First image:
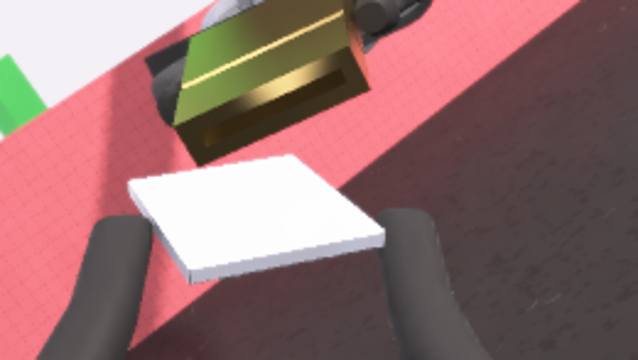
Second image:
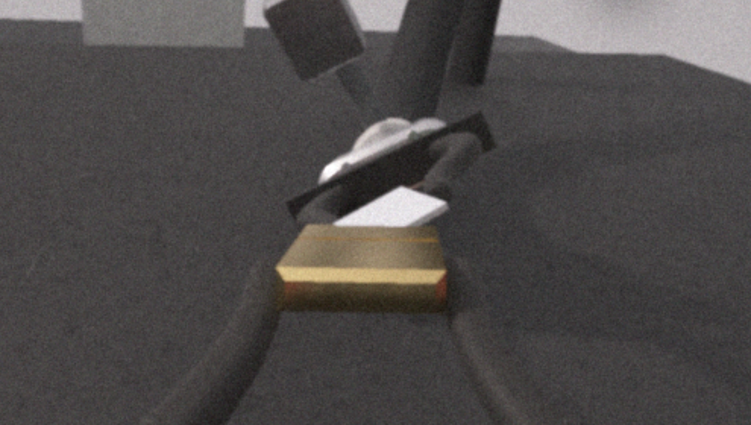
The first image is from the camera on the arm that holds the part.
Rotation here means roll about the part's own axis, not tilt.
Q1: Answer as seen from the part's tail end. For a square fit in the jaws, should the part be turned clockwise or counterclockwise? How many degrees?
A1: 2 degrees clockwise
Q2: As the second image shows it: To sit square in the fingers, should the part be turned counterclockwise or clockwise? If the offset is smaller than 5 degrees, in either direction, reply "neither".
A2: neither
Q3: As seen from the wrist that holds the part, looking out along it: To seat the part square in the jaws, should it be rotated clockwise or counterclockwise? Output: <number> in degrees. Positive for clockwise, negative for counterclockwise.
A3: 2
